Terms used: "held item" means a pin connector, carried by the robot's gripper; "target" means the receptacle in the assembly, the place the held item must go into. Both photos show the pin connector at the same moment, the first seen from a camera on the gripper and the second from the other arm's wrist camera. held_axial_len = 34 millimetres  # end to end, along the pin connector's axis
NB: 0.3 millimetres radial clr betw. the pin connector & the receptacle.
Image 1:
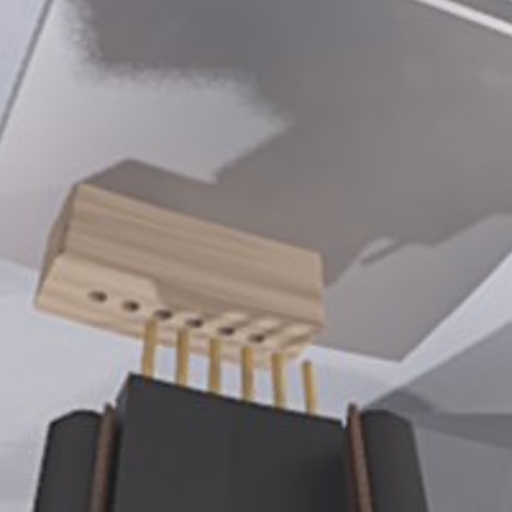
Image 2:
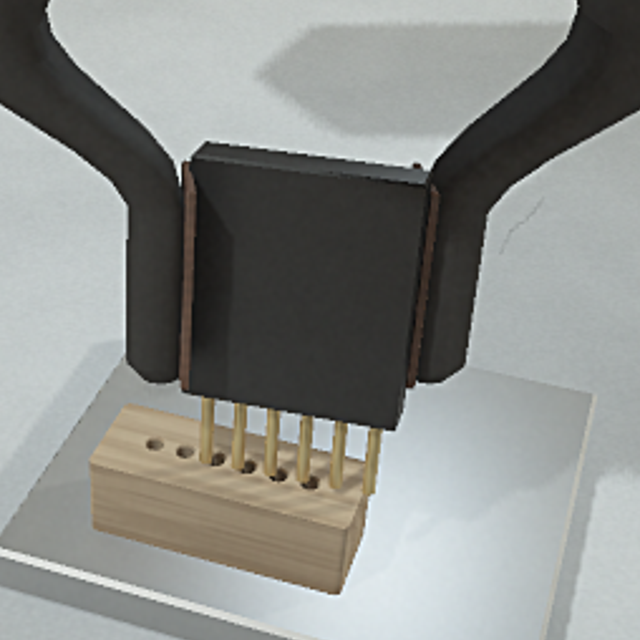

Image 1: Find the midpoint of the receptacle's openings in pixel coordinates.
(178, 320)
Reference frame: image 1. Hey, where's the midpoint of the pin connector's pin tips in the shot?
(230, 345)
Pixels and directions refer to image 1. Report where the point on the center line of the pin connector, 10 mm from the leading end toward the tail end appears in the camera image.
(230, 419)
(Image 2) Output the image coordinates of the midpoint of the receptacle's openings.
(231, 462)
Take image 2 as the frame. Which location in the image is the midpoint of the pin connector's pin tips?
(285, 476)
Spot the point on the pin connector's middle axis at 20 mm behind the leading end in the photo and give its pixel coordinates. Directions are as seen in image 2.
(299, 301)
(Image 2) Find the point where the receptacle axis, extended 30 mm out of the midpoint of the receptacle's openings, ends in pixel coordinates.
(243, 217)
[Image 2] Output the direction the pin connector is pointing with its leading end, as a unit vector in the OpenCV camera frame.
[-0.02, 0.87, 0.49]
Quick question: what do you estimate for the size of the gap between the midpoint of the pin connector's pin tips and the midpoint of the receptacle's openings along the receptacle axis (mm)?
1
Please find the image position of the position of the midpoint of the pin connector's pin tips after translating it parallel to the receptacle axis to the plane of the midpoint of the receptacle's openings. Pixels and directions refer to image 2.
(285, 482)
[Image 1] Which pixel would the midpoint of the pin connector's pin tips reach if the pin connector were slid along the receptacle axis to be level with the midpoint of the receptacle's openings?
(231, 338)
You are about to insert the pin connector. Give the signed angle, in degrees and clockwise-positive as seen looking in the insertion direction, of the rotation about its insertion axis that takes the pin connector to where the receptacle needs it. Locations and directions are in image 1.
+2°
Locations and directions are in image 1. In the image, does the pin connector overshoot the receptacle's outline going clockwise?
No.
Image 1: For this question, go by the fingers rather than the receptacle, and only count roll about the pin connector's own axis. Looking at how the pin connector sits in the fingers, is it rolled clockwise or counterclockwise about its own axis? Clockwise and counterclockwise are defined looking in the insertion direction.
Clockwise
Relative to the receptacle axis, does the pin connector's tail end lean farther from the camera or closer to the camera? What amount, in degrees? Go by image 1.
9° closer
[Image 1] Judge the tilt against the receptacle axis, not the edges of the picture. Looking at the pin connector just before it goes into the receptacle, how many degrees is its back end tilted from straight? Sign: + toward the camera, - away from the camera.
+9°
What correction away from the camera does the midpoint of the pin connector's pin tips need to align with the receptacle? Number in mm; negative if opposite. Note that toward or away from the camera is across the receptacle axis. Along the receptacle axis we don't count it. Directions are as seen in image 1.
-3
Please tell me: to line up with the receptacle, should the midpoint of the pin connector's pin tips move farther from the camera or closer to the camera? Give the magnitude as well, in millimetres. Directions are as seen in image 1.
3 mm closer
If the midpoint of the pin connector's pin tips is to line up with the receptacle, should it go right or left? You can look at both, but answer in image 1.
Left
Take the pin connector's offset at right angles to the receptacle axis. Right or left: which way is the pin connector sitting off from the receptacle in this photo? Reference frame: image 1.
right
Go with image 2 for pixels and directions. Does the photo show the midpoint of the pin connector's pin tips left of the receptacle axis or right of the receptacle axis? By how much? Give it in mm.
6 mm right
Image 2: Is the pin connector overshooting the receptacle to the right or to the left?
right
